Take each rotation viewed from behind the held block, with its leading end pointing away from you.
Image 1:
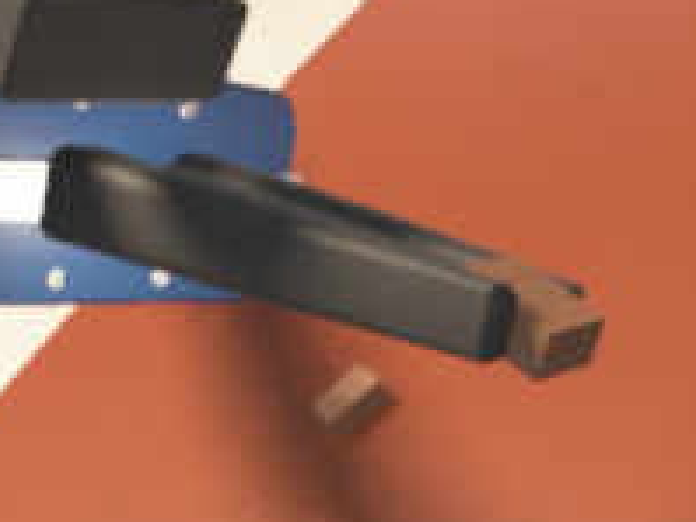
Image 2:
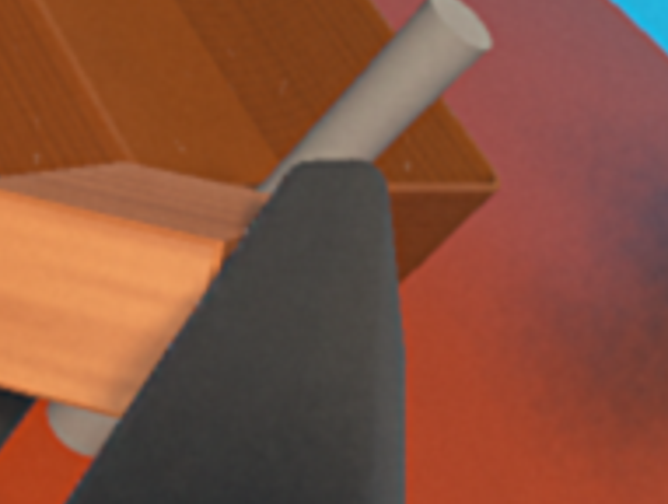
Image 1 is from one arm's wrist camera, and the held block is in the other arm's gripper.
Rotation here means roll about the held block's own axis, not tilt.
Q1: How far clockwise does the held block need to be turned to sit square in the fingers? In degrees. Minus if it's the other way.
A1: -14
